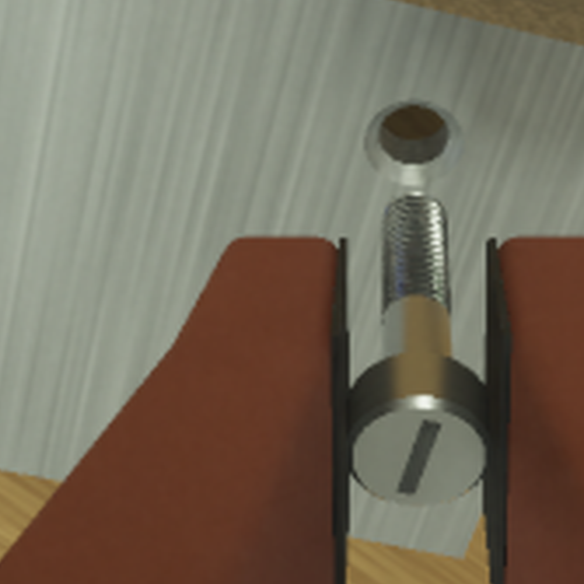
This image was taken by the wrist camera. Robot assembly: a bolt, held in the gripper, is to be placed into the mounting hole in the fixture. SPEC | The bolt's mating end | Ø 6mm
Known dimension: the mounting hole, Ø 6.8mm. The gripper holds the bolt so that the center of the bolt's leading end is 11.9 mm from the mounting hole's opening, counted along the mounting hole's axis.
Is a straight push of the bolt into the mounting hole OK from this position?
Yes. It's lined up and straight, so push it straight in.

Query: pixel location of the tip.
(414, 216)

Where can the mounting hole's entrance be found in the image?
(414, 143)

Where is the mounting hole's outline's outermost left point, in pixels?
(378, 144)

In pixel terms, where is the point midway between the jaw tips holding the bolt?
(416, 372)

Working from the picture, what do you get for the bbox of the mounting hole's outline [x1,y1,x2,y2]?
[379, 113, 449, 172]

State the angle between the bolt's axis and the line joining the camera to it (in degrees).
35

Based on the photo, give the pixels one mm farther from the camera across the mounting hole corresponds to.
8.8

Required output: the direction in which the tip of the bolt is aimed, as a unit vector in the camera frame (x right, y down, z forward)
[0.00, -0.62, 0.79]

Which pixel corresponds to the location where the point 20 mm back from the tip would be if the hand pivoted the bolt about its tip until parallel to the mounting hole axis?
(417, 355)

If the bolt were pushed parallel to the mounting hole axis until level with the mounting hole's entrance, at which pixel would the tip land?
(413, 146)
